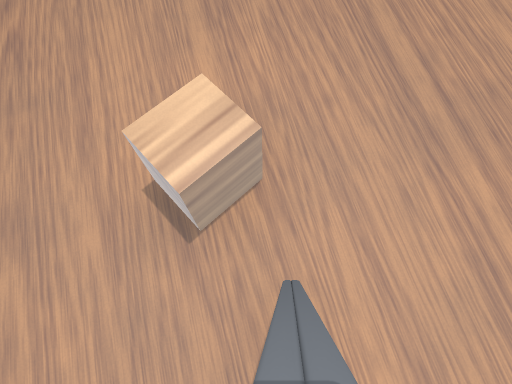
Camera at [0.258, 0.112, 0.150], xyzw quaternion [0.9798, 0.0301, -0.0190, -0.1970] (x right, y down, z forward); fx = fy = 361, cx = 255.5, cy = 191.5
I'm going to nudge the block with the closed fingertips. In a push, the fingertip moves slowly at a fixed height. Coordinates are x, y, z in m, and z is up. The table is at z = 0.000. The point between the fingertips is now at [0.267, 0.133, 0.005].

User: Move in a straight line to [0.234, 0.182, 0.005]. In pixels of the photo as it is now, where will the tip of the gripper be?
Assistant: [221, 170]

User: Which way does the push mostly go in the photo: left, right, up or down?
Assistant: up

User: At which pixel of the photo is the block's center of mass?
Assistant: [201, 157]

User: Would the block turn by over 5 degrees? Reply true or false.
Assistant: true

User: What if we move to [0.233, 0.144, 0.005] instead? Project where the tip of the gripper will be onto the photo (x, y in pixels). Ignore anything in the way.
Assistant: [207, 255]
